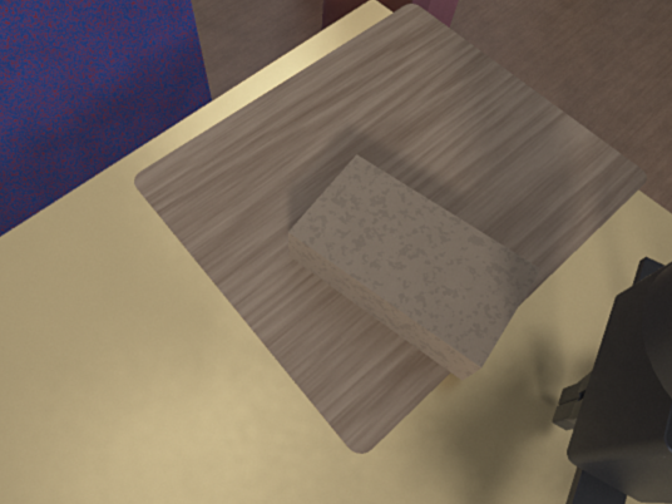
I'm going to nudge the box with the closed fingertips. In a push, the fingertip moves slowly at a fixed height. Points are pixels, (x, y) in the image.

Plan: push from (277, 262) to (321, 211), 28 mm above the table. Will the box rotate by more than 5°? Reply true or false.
true
